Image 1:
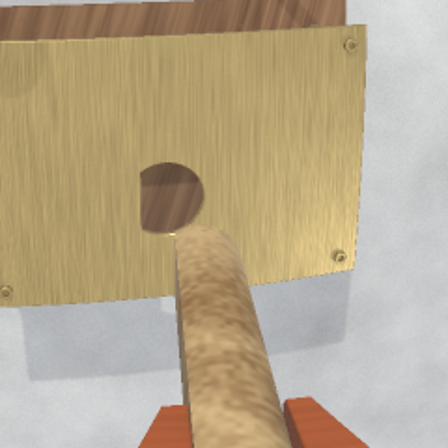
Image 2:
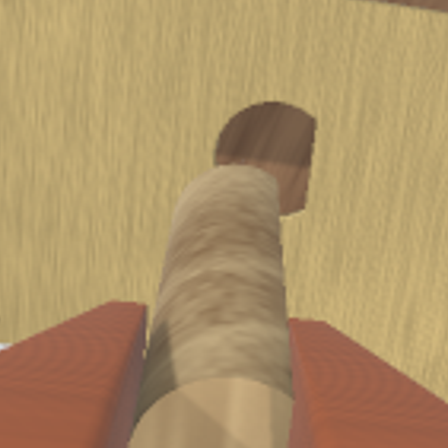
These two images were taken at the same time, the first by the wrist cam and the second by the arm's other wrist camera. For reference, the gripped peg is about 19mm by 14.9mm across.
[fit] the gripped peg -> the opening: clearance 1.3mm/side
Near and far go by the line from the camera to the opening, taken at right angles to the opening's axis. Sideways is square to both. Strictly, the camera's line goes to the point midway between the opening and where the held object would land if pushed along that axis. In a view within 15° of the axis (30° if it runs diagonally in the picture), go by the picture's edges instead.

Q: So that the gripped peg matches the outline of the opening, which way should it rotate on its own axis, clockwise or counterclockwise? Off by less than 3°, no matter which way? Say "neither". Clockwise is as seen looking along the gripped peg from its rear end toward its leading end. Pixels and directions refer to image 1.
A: neither
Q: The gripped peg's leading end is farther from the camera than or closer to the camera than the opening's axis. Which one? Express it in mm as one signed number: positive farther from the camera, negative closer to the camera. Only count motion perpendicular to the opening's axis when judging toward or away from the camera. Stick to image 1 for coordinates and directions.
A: 0.3
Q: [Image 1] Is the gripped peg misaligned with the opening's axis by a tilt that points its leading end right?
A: Yes
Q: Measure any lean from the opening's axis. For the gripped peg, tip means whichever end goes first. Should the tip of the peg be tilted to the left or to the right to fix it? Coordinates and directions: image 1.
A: The tip should be tilted to the left.
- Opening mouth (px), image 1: (165, 199)
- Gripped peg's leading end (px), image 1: (198, 261)
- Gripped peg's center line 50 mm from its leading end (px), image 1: (219, 402)
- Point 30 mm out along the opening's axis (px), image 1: (189, 246)
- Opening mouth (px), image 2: (273, 160)
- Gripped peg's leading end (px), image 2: (235, 224)
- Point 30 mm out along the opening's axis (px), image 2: (245, 210)
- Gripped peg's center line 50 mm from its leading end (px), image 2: (230, 358)
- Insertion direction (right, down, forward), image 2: [0.15, -0.46, 0.87]
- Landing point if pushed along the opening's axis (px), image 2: (272, 159)
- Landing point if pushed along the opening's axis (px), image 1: (166, 200)
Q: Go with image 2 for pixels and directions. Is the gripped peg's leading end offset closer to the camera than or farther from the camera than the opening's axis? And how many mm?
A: Closer, 0.1 mm
